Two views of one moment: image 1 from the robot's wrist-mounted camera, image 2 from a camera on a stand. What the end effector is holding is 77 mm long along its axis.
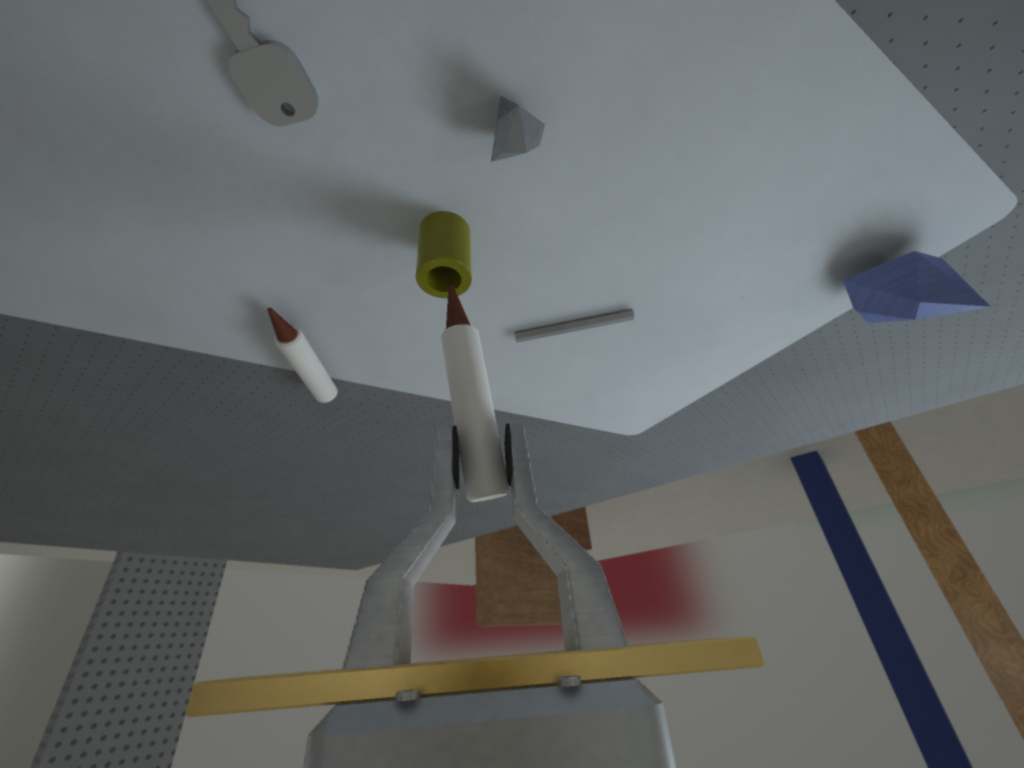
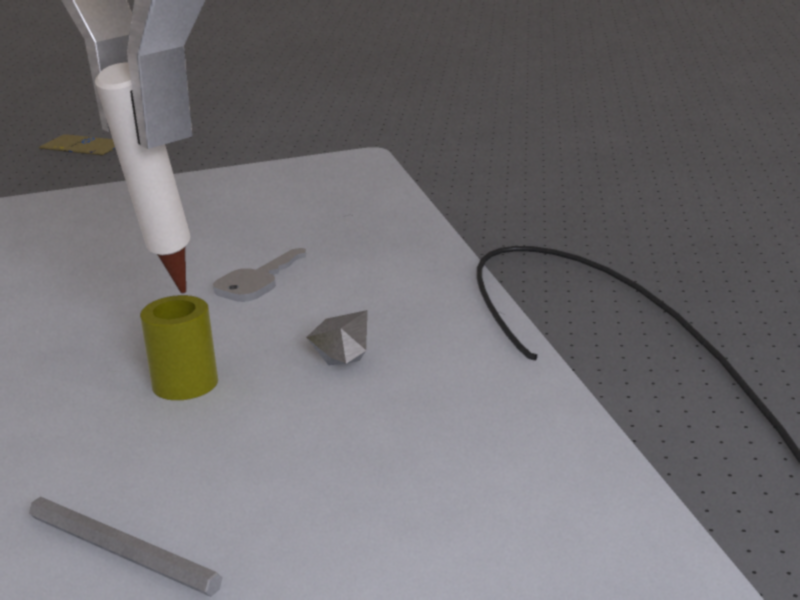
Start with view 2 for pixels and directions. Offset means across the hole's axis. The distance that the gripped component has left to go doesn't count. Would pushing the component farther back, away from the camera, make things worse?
No
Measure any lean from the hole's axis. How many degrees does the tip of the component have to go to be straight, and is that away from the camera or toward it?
13°, toward the camera
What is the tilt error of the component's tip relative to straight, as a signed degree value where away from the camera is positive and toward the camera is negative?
+13°
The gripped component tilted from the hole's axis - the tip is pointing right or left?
right
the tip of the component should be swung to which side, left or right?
left
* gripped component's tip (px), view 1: (450, 286)
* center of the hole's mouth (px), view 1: (444, 279)
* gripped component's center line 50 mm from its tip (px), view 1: (474, 414)
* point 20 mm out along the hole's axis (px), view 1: (443, 319)
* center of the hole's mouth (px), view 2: (174, 309)
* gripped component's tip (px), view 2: (183, 291)
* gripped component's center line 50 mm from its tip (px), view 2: (143, 157)
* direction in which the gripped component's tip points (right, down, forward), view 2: [0.10, 0.76, 0.64]
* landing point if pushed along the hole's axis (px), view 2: (185, 309)
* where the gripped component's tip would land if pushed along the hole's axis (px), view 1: (451, 274)
